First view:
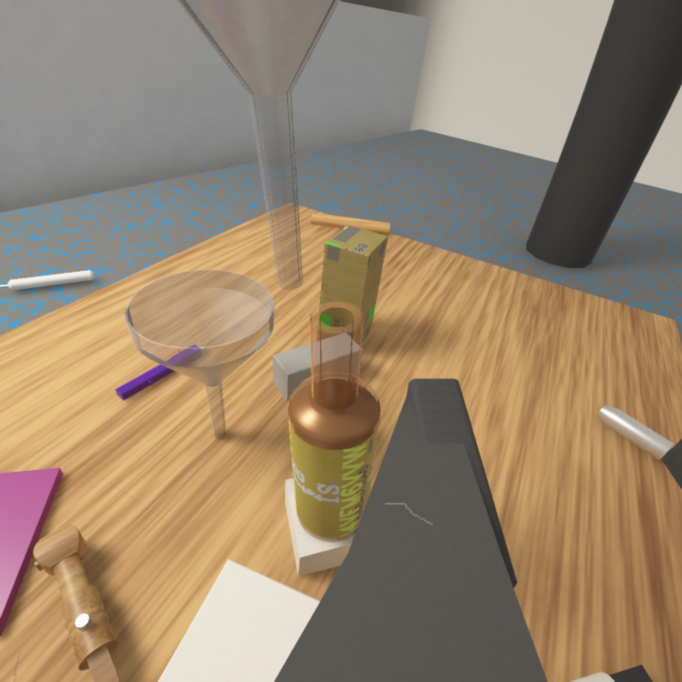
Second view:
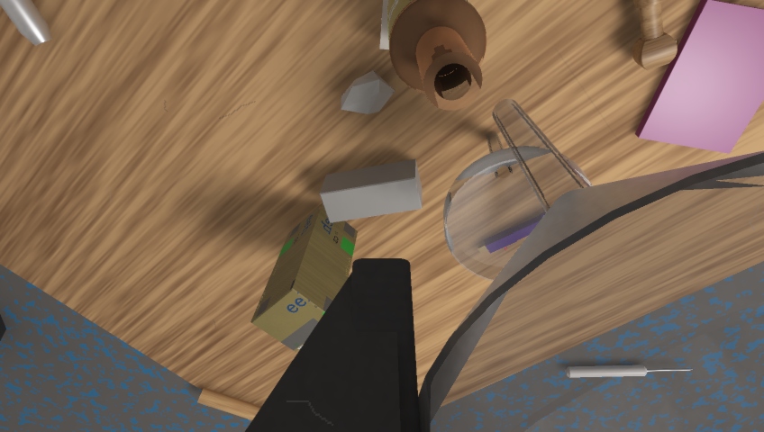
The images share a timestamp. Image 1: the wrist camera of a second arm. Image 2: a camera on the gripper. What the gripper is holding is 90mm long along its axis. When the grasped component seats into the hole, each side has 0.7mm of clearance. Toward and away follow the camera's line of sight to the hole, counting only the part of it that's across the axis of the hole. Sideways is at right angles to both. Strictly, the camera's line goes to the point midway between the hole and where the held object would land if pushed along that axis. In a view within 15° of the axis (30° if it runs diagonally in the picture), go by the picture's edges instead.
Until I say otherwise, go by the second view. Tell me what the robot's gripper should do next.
Shift the grasped component 0.79 cm left and 0.97 cm towards the camera. Then push it straight in.
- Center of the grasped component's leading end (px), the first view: (290, 283)
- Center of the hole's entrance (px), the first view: (336, 316)
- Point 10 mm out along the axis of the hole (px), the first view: (337, 286)
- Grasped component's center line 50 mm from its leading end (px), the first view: (265, 49)
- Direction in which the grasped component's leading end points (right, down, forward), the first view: [0.01, 0.77, 0.64]
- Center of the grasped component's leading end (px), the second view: (506, 111)
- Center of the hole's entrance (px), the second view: (452, 82)
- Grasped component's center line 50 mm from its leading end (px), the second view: (592, 235)
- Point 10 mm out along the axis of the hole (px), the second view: (458, 95)
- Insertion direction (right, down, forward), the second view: [0.00, -0.55, 0.83]
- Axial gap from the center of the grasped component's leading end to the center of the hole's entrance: 1.09 cm
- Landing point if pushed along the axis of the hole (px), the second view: (496, 97)
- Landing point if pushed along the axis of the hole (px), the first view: (292, 316)
